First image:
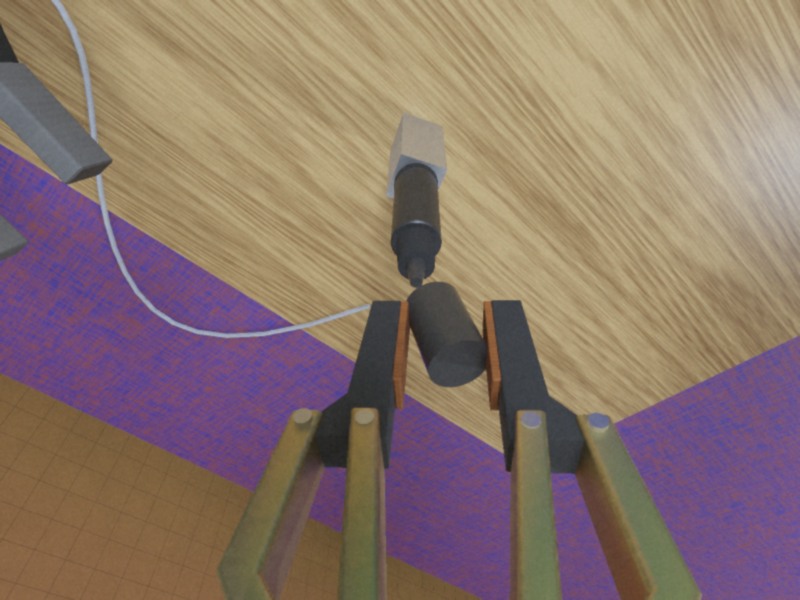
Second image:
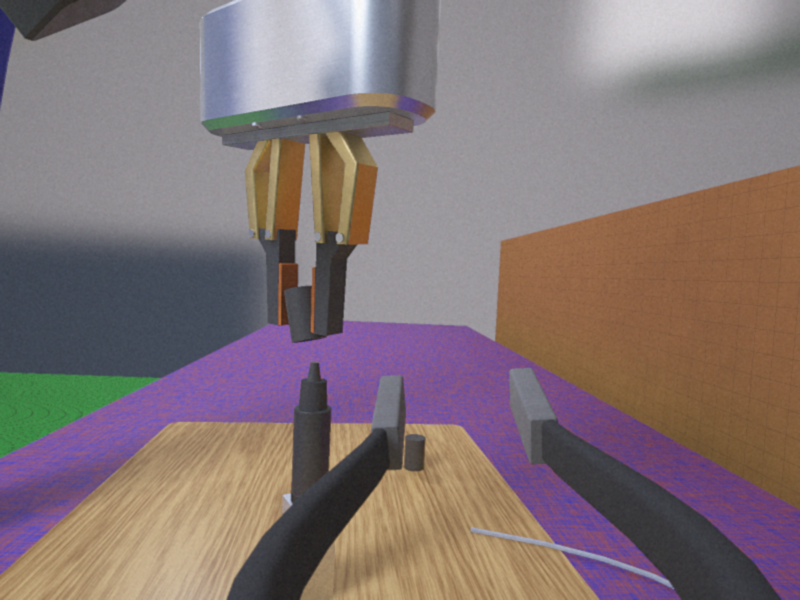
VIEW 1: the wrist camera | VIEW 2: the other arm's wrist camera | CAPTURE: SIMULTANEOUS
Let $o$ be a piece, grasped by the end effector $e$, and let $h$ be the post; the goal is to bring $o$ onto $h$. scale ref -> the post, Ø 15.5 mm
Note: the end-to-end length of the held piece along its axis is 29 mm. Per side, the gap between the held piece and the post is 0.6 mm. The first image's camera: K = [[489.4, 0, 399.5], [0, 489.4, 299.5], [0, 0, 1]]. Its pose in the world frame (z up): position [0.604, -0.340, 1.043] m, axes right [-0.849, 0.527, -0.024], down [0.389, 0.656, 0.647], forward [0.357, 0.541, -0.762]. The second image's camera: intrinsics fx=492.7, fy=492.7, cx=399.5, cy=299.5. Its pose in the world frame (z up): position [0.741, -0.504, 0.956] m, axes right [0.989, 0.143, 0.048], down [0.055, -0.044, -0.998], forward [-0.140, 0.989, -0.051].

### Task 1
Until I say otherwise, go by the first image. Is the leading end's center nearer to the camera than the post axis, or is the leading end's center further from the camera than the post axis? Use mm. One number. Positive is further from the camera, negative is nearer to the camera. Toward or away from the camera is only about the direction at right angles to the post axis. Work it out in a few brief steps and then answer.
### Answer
The first image: leading end at (431, 304), post at (416, 282)
The second image: leading end at (309, 340), post at (314, 362)
Let g be the gap along the axis, d the offset away from the first image's camera, and s the offset to the right in the first image
s ≈ 5.2 mm
In the first image it looks 7.2 mm out along the axis: 0.62 g + 0.78 d - 0.02 s = 7.2
In the second image it looks 12.0 mm out along the axis: 0.98 g + 0.12 d + 0.13 s = 12.0
Solving: g = 11.5 mm, d = 0.2 mm
So: 0.2
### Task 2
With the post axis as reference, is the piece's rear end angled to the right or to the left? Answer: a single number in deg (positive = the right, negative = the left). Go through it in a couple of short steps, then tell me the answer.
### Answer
Leading end at (431, 304)
20 mm back along its center line: (450, 344)
If it were straight, that would be at (433, 346)
The difference has a component of 17.0 px to the right
At about 3.26 px/mm, that's 17.0 / 3.26 = 5.2 mm
Its rear end leans asin(5.2 / 20) = 15° that way, so its leading end points to the left
So: 15
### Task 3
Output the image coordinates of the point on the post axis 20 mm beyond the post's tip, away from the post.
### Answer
(416, 320)
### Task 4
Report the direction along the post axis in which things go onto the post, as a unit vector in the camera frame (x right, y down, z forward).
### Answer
[0.02, -0.65, 0.76]
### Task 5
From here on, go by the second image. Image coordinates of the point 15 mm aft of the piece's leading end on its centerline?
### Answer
(305, 313)
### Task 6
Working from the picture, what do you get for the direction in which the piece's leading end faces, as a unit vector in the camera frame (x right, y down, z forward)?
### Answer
[0.17, 0.98, -0.10]
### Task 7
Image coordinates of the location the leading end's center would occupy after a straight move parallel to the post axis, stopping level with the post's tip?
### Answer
(308, 360)
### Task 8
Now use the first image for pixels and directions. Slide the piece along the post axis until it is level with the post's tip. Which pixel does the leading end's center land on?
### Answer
(430, 282)
